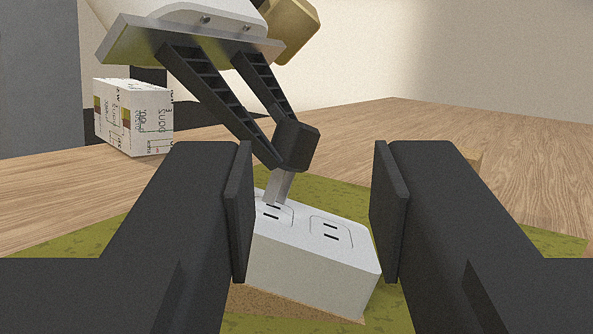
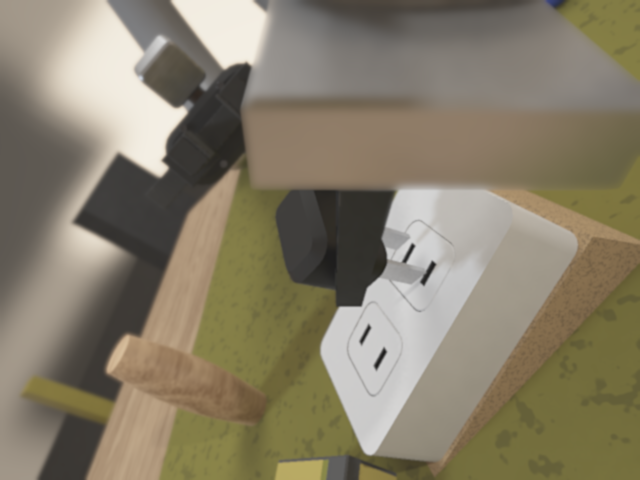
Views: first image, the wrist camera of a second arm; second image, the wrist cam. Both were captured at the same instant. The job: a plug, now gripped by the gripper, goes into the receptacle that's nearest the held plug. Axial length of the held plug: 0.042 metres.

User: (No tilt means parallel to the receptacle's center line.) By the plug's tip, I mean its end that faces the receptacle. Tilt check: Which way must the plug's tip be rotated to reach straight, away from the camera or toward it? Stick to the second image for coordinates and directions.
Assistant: The tip must be rotated 10° toward the camera.
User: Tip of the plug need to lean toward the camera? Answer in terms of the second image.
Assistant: Yes
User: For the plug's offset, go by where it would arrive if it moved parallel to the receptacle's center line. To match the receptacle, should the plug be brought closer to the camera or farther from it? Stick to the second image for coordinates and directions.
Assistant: Farther
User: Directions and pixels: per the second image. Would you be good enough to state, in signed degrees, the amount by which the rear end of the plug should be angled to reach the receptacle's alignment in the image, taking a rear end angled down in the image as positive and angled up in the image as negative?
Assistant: -3°
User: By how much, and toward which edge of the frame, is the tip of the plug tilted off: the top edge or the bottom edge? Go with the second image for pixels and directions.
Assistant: 3° toward the top edge
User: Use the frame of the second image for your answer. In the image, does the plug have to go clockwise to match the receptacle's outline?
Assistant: No.
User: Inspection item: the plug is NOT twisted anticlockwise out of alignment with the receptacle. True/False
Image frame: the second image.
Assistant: True
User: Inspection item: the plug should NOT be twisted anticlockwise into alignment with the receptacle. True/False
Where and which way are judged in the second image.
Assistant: False
